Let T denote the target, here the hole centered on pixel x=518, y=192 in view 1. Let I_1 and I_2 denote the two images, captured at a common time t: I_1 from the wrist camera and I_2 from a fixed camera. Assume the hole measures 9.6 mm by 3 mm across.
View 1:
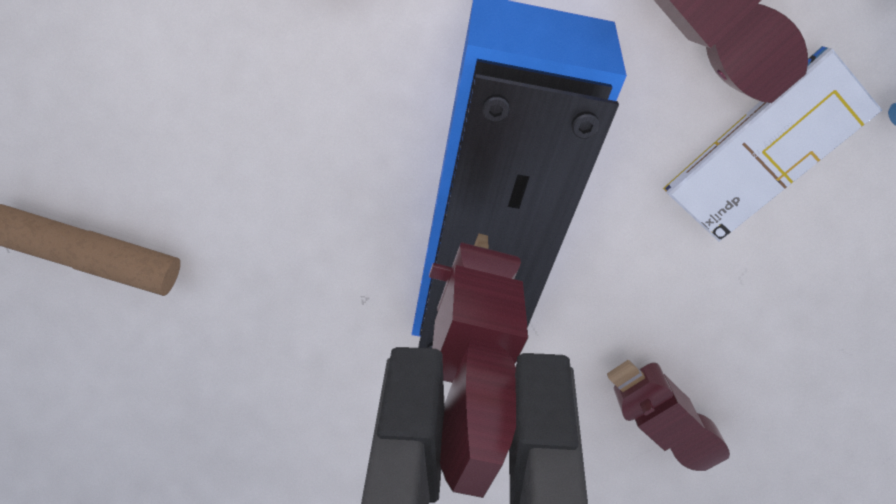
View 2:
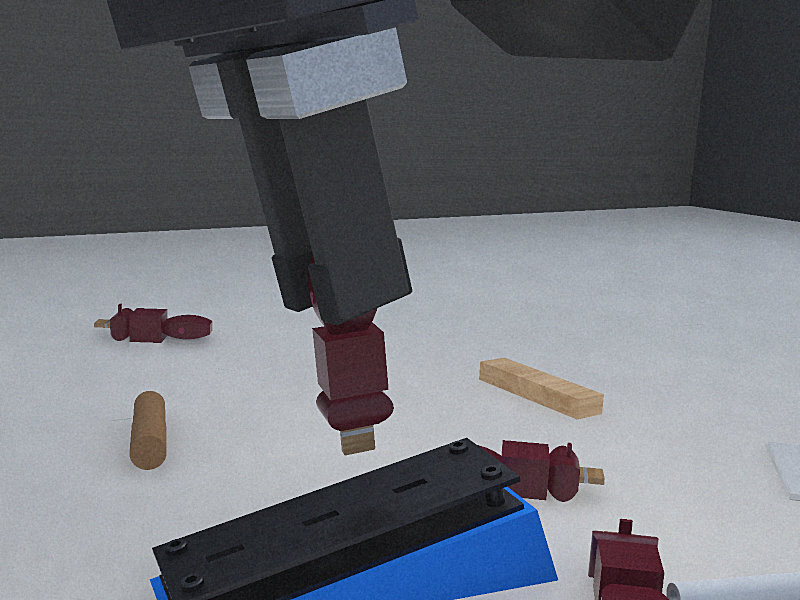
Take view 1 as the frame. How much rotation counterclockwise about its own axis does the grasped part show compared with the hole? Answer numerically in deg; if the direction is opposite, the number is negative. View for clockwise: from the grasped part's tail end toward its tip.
-5.6

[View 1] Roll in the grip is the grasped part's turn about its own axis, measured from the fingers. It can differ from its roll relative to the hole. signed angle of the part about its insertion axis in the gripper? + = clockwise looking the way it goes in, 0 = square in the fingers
+16.0°

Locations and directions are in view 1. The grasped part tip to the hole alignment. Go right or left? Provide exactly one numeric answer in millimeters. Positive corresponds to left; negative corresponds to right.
-9.7

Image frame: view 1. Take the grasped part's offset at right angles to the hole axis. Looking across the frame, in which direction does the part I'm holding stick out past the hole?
To the left.

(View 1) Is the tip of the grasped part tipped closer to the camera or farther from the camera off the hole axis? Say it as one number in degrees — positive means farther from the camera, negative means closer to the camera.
+5.0

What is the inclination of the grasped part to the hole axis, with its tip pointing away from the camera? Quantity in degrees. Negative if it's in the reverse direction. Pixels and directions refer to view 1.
+5.0

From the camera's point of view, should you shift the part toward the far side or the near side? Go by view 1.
The near side

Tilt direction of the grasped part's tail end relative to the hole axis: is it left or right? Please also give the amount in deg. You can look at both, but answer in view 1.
right, 1.3 degrees

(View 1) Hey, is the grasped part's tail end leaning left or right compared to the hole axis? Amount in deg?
right, 1.3 degrees
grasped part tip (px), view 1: [477, 248]
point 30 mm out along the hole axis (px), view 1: [523, 280]
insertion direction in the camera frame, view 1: [0.06, -0.66, 0.75]
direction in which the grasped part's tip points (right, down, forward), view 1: [0.05, -0.59, 0.81]
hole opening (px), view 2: [410, 486]
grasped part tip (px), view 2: [358, 451]
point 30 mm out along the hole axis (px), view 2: [392, 384]
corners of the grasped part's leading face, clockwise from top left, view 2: [342, 452], [372, 446], [374, 449], [344, 455]
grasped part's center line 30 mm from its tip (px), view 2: [348, 345]
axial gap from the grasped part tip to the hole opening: 11.1 mm
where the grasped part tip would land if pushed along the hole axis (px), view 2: [365, 487]
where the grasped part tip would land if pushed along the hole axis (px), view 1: [478, 219]

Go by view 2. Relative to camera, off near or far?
Far

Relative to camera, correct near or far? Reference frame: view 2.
Near
